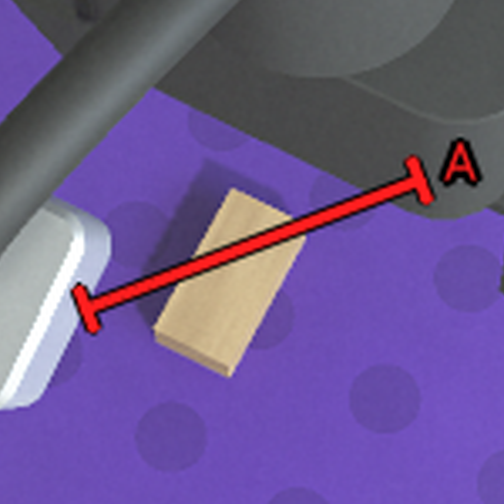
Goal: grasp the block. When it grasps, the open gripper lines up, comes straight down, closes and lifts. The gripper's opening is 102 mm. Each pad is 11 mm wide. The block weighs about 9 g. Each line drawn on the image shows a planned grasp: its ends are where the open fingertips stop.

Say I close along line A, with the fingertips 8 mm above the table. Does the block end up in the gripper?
Yes
